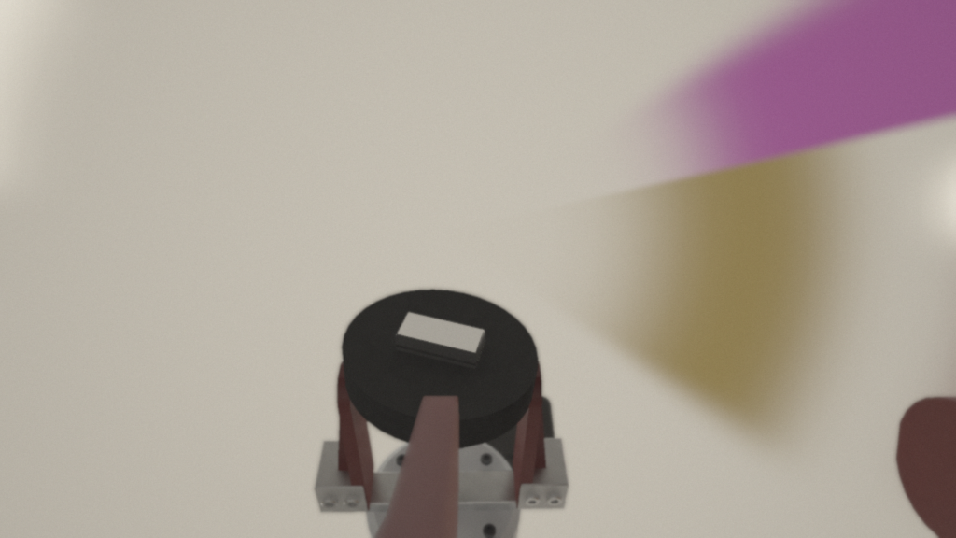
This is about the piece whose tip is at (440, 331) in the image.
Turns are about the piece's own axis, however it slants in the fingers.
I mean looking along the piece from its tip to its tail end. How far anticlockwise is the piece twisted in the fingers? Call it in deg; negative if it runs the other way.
-16
